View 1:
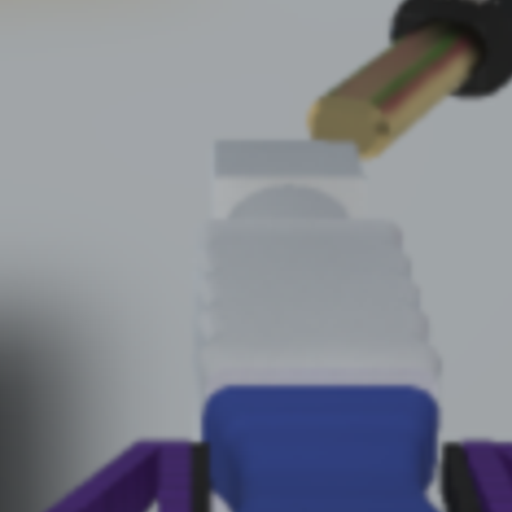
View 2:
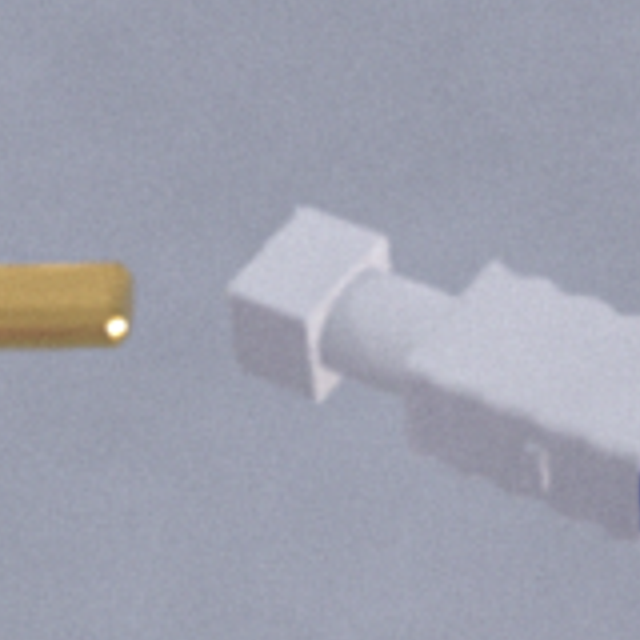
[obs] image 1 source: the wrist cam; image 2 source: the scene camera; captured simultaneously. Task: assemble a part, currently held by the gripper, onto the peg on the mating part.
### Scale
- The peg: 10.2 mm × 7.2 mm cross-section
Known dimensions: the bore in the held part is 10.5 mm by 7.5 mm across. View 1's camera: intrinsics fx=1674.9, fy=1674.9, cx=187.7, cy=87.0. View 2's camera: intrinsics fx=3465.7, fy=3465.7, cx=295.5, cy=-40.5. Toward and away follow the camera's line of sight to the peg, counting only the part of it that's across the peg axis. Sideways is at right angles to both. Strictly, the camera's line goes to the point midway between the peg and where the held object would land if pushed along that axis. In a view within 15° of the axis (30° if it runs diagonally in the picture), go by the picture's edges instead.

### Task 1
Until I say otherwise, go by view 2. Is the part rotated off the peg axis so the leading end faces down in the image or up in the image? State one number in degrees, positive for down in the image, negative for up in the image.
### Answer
-20
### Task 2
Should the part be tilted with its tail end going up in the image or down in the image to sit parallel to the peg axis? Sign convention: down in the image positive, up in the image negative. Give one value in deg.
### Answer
-20
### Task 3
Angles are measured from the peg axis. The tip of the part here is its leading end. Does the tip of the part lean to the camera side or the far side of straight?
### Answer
It leans to the far side, by 21°.
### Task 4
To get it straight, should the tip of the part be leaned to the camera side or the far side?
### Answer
Lean it 21° to the camera side.
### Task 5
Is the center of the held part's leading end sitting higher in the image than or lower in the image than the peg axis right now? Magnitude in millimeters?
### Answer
higher, 1.5 mm
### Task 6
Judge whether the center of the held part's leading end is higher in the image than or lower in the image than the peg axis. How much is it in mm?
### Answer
higher, 1.5 mm
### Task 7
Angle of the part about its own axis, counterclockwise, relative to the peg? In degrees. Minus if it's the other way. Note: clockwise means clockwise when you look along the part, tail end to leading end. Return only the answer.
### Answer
0
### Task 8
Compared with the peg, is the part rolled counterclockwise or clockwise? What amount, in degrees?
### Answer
0°
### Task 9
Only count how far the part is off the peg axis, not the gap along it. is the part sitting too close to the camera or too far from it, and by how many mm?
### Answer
too close to the camera, 1.1 mm
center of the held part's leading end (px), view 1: (282, 194)
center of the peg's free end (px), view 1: (343, 131)
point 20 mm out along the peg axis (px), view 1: (266, 192)
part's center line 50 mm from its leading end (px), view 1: (319, 438)
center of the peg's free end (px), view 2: (128, 304)
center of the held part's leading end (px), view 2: (270, 287)
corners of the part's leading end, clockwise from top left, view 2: (304, 202), (315, 287), (236, 373), (223, 288)
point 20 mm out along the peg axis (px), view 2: (311, 300)
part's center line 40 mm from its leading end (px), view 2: (594, 412)
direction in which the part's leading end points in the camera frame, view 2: [-0.83, -0.27, 0.49]
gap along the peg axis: 15.7 mm
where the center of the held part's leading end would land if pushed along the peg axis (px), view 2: (126, 290)
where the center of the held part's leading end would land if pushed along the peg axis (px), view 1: (341, 146)
